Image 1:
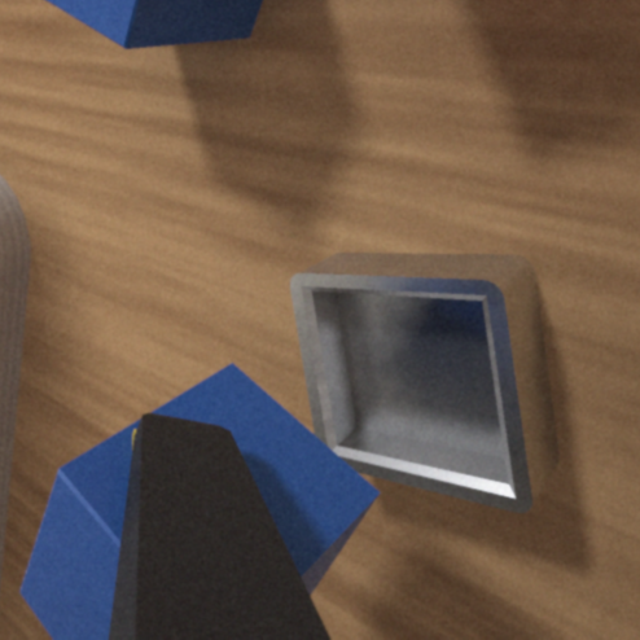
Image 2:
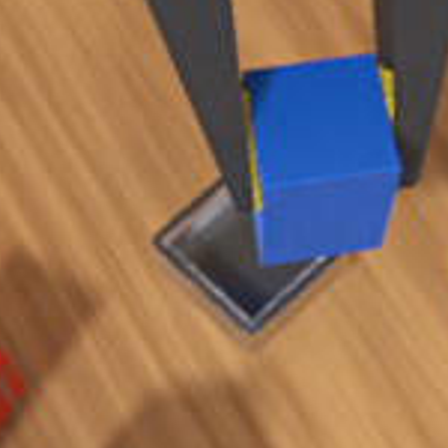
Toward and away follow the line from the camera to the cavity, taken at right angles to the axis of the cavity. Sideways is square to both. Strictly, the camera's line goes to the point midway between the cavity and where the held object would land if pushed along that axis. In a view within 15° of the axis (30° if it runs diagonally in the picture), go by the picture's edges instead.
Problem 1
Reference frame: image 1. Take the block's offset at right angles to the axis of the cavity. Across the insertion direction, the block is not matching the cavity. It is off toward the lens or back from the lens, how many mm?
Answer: Back from the lens, 8 mm.
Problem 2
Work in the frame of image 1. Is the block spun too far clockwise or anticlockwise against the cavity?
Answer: clockwise
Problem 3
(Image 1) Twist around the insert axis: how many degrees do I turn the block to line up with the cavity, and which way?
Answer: 35°, counterclockwise
